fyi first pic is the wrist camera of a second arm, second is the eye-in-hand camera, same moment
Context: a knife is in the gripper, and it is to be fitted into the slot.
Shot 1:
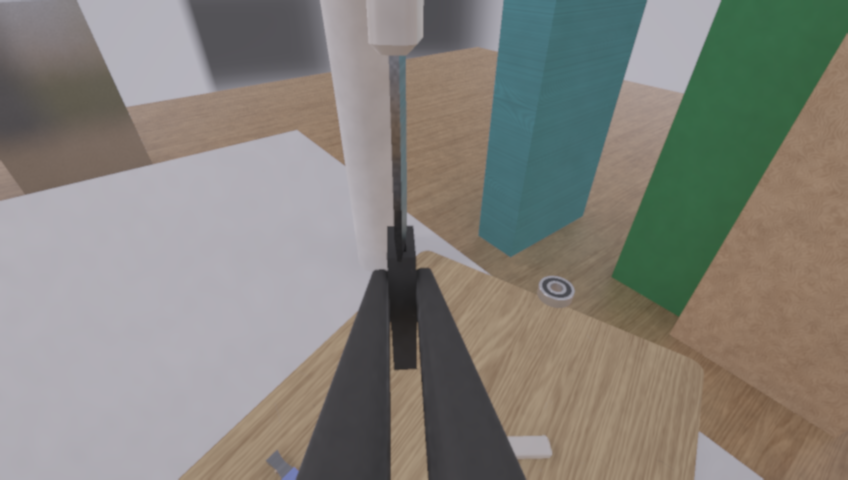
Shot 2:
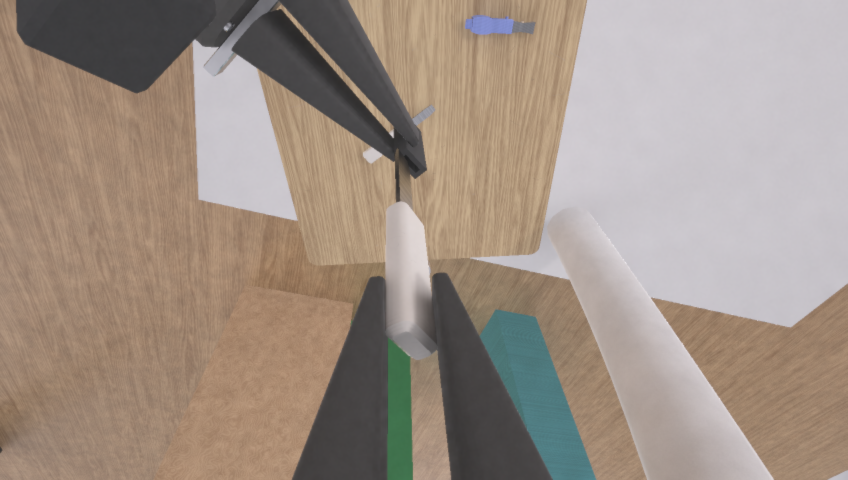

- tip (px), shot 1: (401, 253)
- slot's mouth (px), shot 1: (400, 240)
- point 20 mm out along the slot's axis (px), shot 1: (398, 179)
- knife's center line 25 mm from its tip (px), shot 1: (399, 170)
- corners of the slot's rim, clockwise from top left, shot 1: (395, 230), (405, 230), (406, 251), (396, 252)
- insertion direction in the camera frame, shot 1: [0.00, 0.83, 0.56]
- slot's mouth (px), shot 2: (410, 164)
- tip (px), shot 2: (401, 155)
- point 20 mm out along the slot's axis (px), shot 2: (412, 184)
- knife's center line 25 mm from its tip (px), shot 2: (403, 181)
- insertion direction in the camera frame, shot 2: [-0.06, -0.62, 0.78]
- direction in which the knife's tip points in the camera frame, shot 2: [-0.06, -0.64, 0.77]
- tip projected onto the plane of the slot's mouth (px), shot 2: (401, 154)
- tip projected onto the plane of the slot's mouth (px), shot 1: (401, 254)

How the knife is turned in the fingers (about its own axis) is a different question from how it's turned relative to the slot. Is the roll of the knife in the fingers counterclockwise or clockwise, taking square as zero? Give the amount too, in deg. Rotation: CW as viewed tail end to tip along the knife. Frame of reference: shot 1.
29° counterclockwise

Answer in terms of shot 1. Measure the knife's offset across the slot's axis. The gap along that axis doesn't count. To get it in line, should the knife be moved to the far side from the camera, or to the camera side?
To the far side from the camera, 7 mm.

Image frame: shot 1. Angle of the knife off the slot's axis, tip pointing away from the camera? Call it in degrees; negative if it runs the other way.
-1

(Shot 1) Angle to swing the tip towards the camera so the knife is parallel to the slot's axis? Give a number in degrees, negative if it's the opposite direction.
-1

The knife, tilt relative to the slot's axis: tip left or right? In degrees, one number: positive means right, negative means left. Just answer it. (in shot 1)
-1

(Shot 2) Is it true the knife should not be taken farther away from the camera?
No

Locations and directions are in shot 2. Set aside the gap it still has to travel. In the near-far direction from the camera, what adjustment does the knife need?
Move it farther from the camera.
